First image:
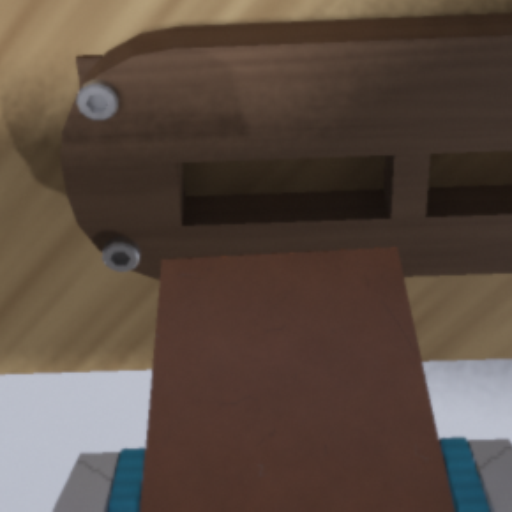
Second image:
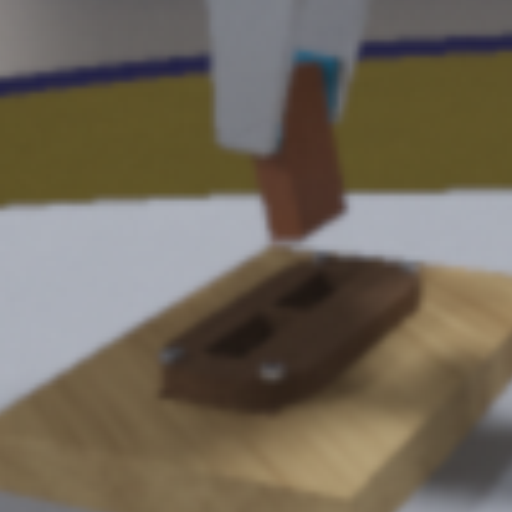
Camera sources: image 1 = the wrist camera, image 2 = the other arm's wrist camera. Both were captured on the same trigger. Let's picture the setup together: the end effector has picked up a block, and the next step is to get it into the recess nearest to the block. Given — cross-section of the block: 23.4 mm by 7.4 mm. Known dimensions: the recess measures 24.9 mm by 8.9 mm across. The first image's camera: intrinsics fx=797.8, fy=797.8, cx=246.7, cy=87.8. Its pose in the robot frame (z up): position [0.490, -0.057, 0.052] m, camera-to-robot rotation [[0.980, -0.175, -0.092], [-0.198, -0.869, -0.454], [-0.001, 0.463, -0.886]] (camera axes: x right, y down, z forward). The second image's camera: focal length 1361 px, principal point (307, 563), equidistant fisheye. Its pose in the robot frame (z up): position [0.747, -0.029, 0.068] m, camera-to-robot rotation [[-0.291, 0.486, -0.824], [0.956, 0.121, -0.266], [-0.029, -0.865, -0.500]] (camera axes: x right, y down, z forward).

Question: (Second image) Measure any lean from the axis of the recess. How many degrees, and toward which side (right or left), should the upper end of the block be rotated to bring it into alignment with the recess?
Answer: 9° to the right
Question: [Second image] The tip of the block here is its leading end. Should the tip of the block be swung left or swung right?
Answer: It should be swung left.
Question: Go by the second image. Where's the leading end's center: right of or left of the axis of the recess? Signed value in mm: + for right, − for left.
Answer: -1
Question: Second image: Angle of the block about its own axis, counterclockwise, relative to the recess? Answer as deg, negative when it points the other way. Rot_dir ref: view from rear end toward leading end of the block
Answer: 1
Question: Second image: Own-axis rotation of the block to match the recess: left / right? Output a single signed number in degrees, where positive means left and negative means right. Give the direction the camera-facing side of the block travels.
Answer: 1
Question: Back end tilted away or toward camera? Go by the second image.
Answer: away
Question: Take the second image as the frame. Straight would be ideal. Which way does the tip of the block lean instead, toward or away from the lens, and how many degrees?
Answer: Toward the lens, 4°
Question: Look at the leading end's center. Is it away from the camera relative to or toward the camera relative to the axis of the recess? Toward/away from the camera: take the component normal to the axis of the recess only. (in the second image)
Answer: away
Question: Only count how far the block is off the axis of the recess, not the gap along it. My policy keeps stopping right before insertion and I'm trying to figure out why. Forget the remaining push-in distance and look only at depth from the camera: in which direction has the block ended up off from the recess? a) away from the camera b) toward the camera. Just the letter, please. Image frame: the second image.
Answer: a
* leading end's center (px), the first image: (280, 275)
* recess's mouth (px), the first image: (285, 191)
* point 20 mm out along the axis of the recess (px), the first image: (294, 313)
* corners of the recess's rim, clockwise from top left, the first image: (175, 162), (394, 154), (391, 218), (181, 226)
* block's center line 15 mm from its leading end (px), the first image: (288, 412)
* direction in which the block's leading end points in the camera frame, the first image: [-0.02, -0.61, 0.79]
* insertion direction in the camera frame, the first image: [0.00, -0.46, 0.89]
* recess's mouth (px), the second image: (315, 289)
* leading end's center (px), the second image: (310, 228)
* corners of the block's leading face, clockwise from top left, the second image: (270, 244), (318, 215), (348, 212), (302, 242)
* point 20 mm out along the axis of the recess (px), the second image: (312, 199)
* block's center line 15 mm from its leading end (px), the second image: (297, 159)
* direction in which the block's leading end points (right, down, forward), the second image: [0.19, 0.88, 0.43]
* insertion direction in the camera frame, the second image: [0.03, 0.87, 0.50]
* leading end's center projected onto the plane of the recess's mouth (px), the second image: (312, 287)
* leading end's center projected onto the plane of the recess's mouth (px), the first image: (276, 199)
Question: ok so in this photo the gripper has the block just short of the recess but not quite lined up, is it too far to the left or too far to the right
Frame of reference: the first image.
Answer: too far to the left
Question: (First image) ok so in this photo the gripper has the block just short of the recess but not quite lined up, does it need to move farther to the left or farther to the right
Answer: farther to the right
